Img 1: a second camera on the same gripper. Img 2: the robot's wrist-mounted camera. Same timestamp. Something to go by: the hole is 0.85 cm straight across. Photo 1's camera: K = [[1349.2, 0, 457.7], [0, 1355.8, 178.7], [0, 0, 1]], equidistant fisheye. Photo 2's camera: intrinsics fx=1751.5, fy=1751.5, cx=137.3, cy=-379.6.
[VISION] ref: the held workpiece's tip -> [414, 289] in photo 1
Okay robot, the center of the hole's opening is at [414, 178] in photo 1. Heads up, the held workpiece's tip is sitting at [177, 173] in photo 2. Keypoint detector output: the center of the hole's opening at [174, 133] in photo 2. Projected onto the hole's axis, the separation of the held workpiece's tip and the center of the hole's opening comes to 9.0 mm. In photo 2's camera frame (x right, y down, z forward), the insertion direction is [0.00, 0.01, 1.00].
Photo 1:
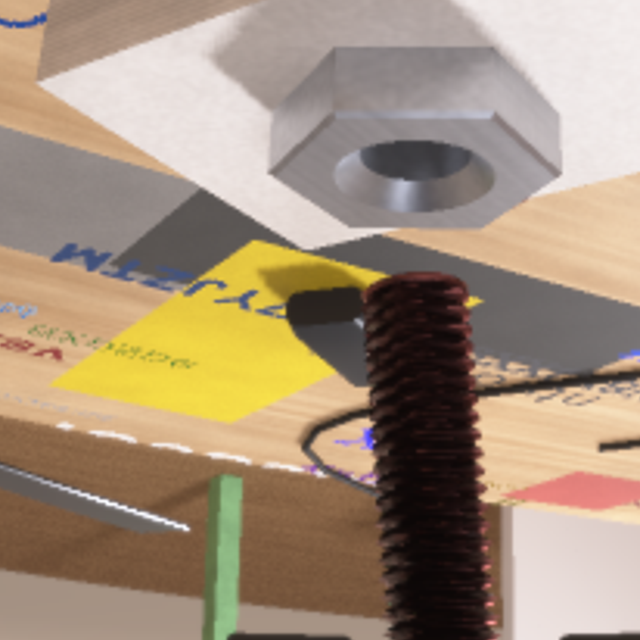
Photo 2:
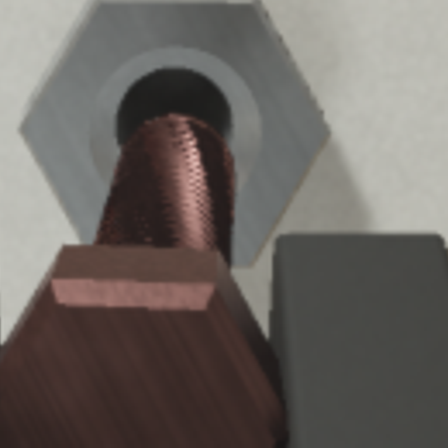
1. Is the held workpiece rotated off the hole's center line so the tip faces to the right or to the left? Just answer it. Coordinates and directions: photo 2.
Right

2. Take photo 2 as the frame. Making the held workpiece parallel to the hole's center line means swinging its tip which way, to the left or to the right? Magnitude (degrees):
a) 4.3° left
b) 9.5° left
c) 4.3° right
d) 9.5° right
a

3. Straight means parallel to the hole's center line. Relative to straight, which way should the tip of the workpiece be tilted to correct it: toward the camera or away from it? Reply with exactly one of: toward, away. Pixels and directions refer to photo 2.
toward

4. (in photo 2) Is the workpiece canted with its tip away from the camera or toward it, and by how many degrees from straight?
Tip away from the camera, 1.5°
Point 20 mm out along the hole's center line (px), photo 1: [412, 437]
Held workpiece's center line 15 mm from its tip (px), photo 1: [430, 493]
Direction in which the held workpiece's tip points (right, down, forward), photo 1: [-0.08, -0.90, 0.42]
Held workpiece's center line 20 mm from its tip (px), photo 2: [157, 278]
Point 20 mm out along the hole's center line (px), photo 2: [183, 228]
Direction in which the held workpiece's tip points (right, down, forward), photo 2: [0.07, 0.03, 1.00]
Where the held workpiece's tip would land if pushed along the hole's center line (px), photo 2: [173, 134]
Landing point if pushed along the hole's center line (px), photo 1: [415, 177]

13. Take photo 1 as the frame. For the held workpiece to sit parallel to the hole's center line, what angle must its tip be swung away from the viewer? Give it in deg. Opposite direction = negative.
1.0
